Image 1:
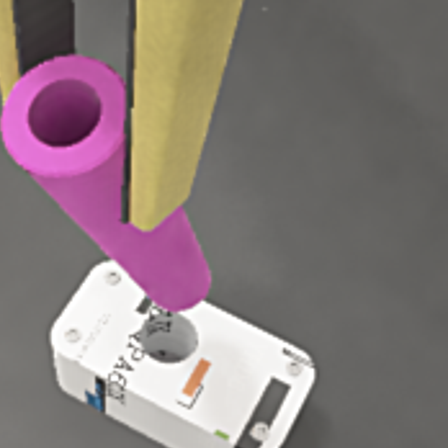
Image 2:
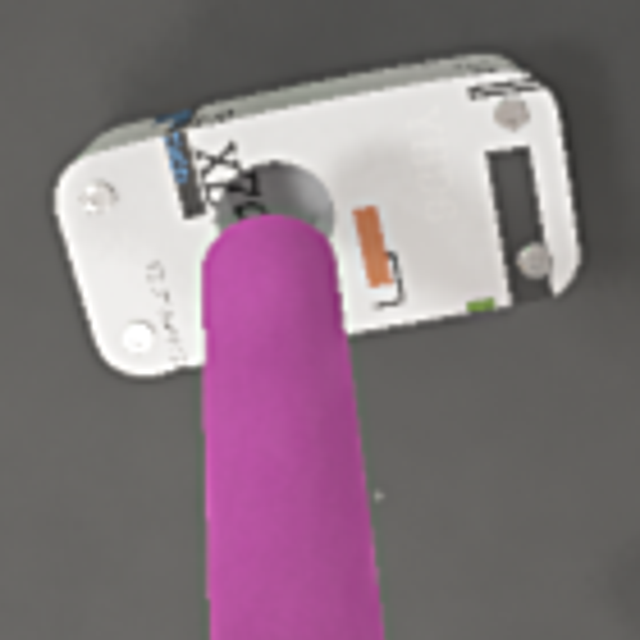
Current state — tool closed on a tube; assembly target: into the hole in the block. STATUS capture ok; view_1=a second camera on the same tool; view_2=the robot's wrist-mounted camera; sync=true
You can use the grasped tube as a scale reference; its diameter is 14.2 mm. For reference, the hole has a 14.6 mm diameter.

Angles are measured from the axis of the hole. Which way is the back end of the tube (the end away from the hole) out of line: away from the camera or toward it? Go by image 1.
Toward it
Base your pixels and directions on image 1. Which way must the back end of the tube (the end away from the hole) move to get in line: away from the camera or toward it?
Away from the camera
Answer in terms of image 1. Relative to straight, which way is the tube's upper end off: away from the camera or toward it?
Its upper end is off toward the camera.
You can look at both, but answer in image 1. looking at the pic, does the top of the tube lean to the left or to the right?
left
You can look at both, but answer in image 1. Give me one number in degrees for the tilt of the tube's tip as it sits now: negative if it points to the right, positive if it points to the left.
-9°
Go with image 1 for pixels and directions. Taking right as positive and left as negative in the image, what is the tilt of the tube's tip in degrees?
9°
